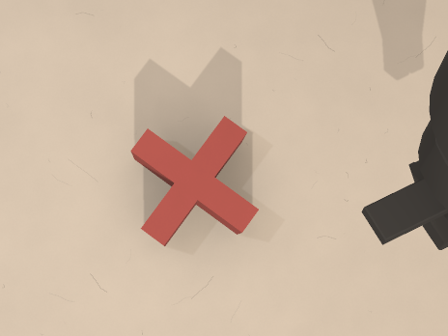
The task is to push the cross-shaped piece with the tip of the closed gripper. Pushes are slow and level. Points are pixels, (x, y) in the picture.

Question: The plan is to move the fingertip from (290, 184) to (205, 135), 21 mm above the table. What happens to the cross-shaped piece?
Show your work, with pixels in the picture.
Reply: In the picture, it goes mostly left.
The center of mass is at (193, 183).
The push's line passes above the center of mass.
Pushing left, above the center of mass, turns it counterclockwise.
Answer: It slides, and turns counterclockwise by about 40° (seen from above).
